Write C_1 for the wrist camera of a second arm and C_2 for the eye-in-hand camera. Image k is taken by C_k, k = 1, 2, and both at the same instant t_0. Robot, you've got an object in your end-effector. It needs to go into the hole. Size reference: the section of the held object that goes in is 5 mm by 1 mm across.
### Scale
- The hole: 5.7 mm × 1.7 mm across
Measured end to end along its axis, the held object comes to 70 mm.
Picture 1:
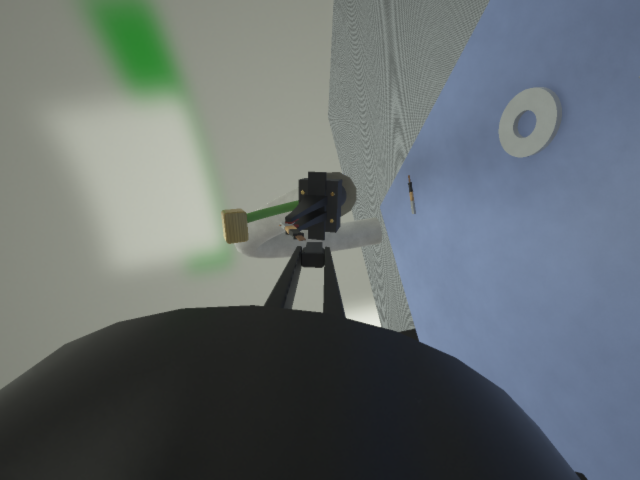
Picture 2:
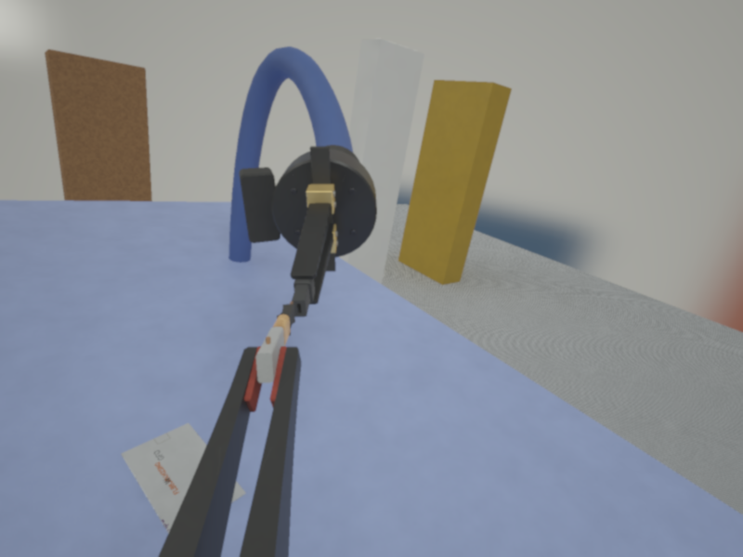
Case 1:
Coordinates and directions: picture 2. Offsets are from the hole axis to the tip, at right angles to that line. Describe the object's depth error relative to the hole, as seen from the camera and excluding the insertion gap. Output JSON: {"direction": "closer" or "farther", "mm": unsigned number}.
{"direction": "closer", "mm": 8.1}
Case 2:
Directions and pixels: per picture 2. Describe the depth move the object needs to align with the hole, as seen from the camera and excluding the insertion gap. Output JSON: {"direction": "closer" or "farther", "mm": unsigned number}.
{"direction": "farther", "mm": 8.1}
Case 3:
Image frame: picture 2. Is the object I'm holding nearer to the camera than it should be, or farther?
It's nearer than it should be.
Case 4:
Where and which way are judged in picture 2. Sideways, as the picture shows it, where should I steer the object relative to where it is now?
Further right
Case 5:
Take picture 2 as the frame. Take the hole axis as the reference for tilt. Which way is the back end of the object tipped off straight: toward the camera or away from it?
The back end is tipped toward the camera.
